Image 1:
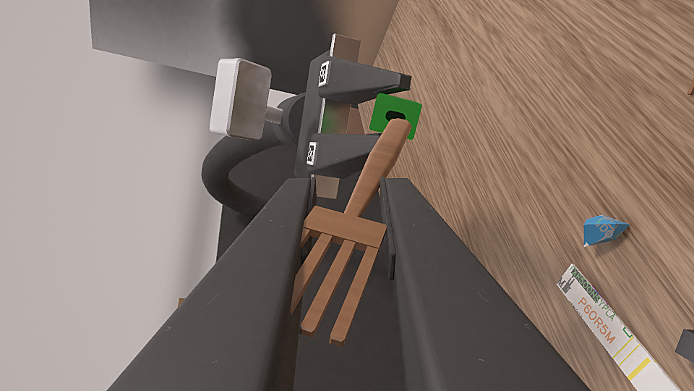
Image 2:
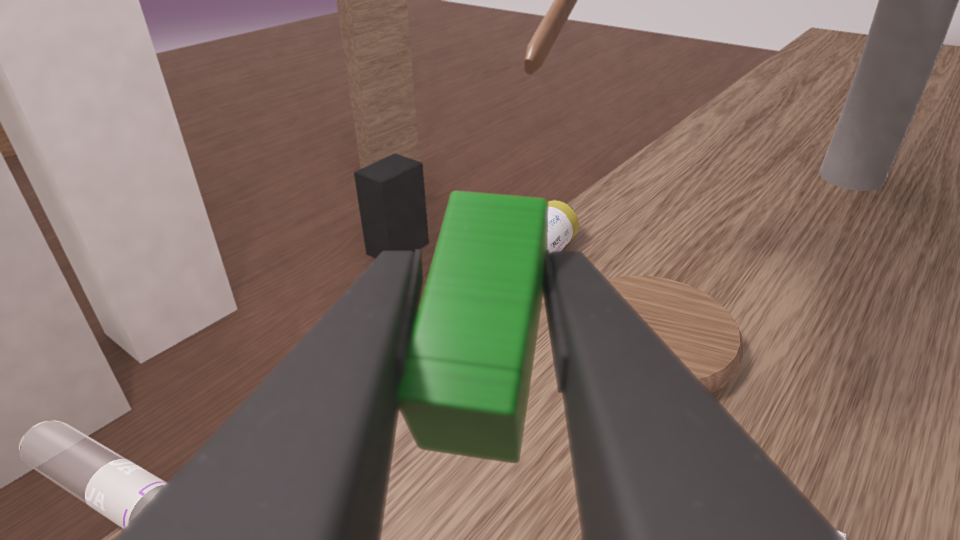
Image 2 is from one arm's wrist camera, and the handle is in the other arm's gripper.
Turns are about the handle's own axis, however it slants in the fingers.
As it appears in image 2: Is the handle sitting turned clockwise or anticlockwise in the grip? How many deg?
8° anticlockwise
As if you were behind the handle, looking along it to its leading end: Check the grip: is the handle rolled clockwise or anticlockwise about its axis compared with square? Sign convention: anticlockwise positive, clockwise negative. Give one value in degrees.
-8
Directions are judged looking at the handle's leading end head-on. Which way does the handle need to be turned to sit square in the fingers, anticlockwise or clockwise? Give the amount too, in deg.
8° clockwise
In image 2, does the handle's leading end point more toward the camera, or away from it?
Toward
